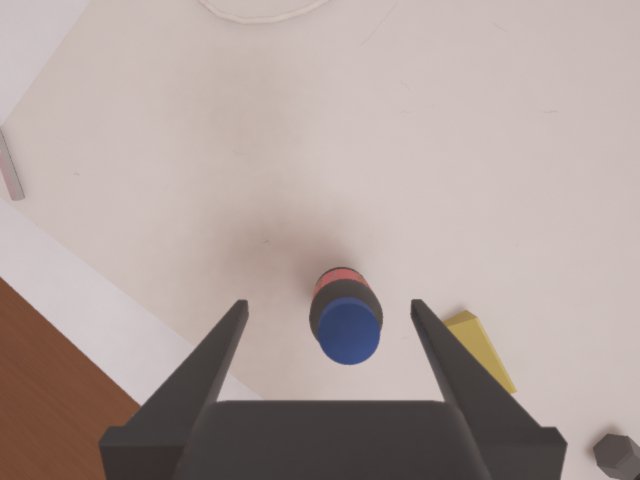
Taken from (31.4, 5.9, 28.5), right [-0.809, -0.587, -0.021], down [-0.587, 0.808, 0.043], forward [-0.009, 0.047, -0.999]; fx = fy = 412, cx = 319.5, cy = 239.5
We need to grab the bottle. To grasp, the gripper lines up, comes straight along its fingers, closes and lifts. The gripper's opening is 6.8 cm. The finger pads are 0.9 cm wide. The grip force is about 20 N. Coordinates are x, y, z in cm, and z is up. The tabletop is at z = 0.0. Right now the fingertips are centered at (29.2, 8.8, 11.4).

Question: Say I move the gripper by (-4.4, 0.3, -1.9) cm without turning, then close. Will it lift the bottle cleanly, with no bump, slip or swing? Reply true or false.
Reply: false

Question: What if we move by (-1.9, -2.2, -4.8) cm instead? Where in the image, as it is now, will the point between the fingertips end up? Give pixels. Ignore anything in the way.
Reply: (381, 276)

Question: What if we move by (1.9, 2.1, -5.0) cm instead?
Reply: (277, 299)

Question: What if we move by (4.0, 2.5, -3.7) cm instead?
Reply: (236, 285)
